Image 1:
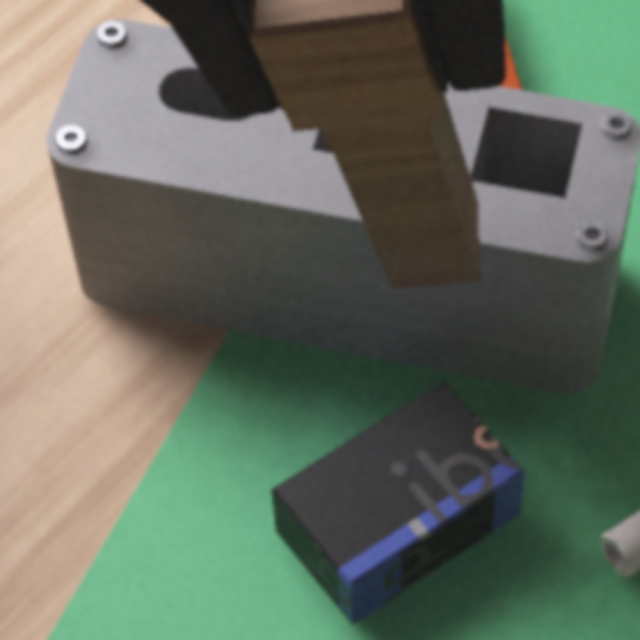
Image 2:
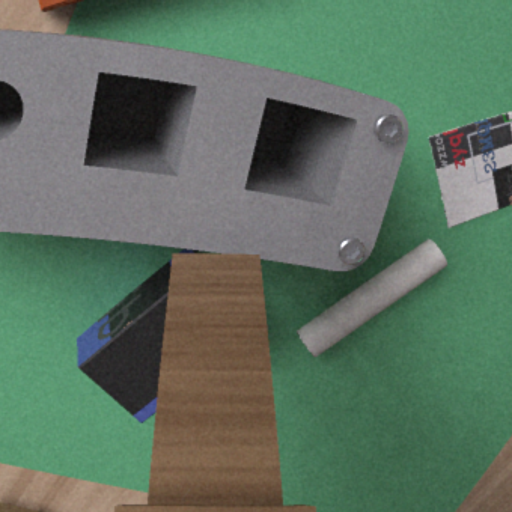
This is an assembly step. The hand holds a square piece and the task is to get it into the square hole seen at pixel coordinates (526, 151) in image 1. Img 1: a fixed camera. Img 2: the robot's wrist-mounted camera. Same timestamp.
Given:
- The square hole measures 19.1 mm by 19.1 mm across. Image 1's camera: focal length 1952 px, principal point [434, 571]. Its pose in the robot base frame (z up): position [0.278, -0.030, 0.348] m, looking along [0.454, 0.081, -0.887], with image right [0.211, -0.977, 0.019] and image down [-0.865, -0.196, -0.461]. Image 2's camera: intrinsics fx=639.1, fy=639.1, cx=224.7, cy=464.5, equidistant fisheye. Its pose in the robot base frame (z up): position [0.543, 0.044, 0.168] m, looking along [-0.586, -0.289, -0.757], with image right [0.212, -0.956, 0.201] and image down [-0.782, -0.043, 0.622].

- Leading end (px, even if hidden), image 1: [435, 246]
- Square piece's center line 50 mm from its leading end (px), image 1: [383, 105]
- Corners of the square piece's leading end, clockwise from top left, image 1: [394, 213], [475, 205], [478, 280], [395, 288]
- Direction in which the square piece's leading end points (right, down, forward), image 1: [0.17, 0.31, 0.94]
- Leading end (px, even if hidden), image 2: [216, 288]
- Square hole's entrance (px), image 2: [301, 153]
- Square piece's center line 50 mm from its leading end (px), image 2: [215, 479]
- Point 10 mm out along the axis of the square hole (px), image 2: [318, 164]
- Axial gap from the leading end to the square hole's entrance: 0.4 cm
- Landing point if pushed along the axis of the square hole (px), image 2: [211, 279]
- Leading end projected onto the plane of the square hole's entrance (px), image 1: [435, 260]
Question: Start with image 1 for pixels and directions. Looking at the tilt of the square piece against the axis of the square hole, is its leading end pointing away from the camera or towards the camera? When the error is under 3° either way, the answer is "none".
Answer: Away
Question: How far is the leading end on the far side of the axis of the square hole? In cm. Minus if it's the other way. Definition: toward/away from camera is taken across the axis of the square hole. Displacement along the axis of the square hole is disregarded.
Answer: -2.8
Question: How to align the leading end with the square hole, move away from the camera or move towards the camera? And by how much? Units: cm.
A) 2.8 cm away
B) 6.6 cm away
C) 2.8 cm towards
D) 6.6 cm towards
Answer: A
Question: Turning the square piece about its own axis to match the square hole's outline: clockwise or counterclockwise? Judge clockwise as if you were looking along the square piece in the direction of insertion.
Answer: Clockwise
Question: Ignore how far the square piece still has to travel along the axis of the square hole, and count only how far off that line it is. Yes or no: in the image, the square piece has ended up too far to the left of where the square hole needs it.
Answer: Yes
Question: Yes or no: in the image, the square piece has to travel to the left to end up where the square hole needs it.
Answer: No
